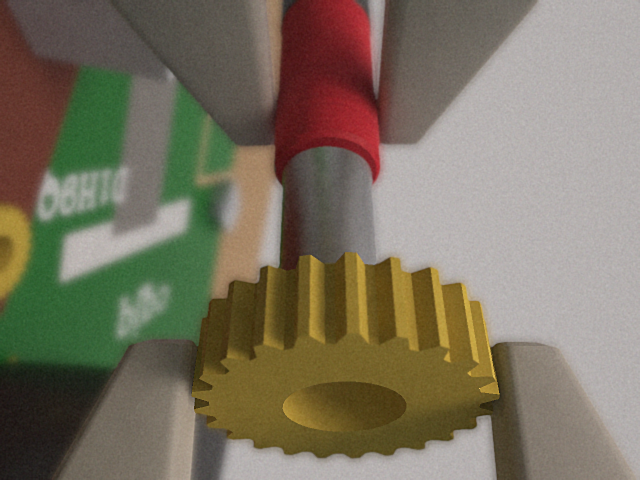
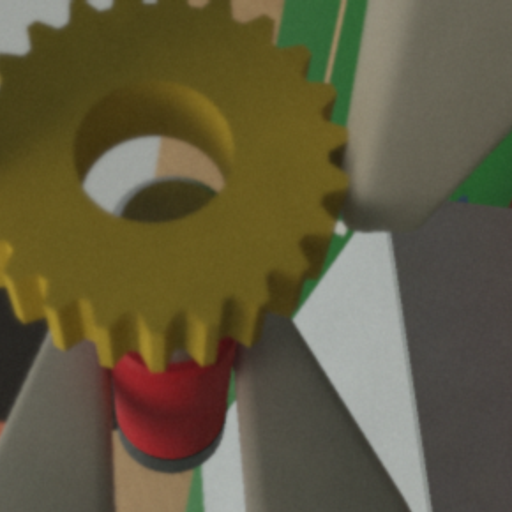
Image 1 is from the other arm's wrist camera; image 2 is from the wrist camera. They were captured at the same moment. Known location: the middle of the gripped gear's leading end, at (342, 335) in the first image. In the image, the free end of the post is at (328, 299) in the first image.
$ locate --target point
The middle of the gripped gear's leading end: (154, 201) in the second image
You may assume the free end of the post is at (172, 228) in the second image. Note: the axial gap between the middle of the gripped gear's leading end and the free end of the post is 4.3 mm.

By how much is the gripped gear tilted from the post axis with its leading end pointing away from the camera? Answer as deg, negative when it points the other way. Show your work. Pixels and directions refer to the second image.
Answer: If it were straight, the gripped gear would be seen about 29° from end-on
It's seen about 28° from end-on
Its tail end leans 29 - 28 = 1° toward the camera, so its leading end points away from the camera
Final answer: +1
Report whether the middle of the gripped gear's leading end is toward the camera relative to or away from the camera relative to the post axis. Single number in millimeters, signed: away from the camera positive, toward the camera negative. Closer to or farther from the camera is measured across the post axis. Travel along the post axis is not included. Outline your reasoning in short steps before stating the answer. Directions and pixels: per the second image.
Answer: The second image: leading end at (154, 201), post at (172, 228)
The first image: leading end at (342, 335), post at (328, 299)
Let g be the gap along the axis, d the offset away from the second image's camera, and s the offset to the right in the second image
s ≈ -1.5 mm
In the second image it looks 2.1 mm out along the axis: 0.46 g + 0.89 d + 0.01 s = 2.1
In the first image it looks 3.7 mm out along the axis: 0.85 g + 0.52 d - 0.03 s = 3.7
Solving: g = 4.2 mm, d = 0.2 mm
Final answer: +0.2
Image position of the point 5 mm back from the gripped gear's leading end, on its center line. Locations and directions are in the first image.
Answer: (343, 380)
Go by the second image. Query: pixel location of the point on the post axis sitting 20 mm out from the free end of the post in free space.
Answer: (173, 88)
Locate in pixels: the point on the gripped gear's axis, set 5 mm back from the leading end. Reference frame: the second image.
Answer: (153, 170)
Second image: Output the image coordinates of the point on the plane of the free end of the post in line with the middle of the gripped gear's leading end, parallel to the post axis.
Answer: (154, 226)
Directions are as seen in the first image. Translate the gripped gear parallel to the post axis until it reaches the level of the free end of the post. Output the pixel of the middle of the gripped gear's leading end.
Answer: (341, 300)
